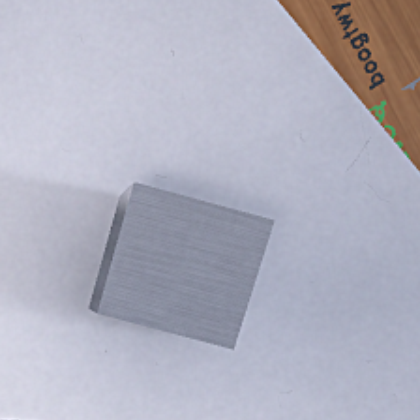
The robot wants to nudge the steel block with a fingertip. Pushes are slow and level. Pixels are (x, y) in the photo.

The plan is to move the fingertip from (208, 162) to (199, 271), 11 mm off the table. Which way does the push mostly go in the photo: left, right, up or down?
down

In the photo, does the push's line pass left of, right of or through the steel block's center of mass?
Right of it

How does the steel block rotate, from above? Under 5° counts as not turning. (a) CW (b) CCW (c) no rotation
a
